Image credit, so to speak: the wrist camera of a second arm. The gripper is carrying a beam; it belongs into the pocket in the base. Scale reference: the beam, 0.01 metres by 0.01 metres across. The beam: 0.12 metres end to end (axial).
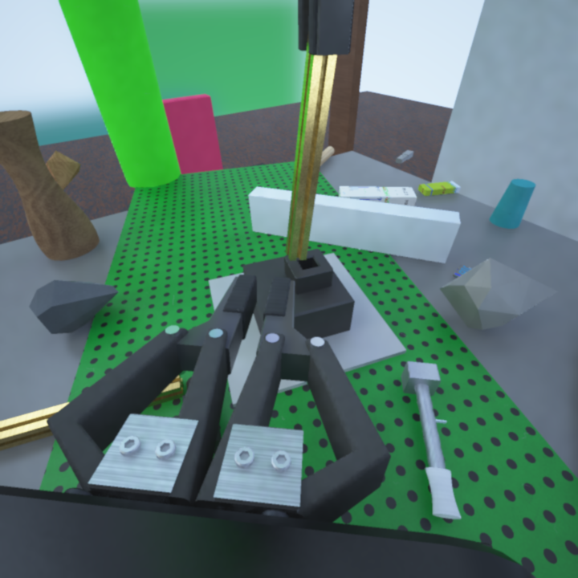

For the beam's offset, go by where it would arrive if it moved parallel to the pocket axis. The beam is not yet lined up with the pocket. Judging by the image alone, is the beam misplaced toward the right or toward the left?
Toward the left
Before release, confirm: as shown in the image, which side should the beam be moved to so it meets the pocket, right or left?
Right
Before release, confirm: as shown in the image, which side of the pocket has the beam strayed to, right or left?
Left
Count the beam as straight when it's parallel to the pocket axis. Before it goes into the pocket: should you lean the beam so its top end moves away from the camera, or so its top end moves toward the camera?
toward
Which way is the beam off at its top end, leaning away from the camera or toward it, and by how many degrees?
Away from the camera, 7°
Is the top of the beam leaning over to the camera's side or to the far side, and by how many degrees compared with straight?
To the far side, 7 degrees.
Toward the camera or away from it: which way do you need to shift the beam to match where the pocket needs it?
Away
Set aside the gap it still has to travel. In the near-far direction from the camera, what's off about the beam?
It's too near the camera.
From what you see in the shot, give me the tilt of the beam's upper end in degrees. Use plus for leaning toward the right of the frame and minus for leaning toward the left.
7°
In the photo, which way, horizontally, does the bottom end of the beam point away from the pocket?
Left
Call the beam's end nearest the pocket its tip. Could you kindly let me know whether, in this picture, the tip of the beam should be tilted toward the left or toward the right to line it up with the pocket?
The tip should be tilted toward the right.
